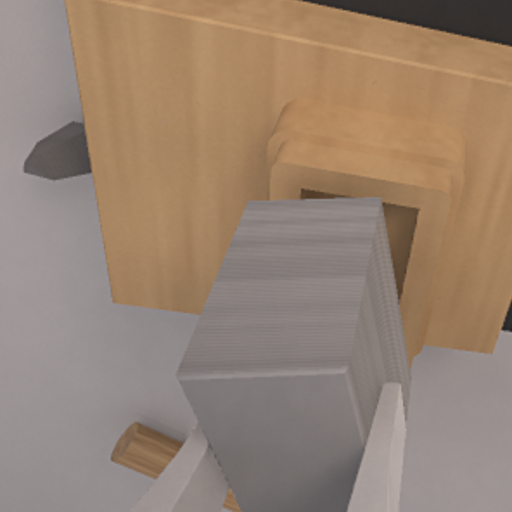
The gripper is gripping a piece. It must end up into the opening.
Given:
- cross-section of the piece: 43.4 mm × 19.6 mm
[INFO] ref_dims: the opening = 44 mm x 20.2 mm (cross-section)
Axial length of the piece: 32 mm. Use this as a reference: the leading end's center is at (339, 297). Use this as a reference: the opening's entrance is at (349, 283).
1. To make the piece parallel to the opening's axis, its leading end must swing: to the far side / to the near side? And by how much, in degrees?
2 degrees to the near side

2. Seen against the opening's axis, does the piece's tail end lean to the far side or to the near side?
near side

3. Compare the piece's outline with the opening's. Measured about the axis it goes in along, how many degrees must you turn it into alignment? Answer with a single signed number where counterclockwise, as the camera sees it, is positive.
-14 degrees

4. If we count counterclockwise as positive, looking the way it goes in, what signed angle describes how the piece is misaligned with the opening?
14°

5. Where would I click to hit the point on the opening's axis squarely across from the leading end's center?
(336, 338)

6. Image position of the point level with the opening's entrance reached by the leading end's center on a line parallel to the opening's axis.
(352, 243)

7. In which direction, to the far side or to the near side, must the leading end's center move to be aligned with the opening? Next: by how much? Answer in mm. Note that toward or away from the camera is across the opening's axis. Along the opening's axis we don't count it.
10.9 mm to the far side

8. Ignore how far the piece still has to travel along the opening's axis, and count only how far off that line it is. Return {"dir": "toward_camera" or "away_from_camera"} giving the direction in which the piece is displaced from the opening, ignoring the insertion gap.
{"dir": "toward_camera"}

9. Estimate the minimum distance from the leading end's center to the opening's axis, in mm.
10.9
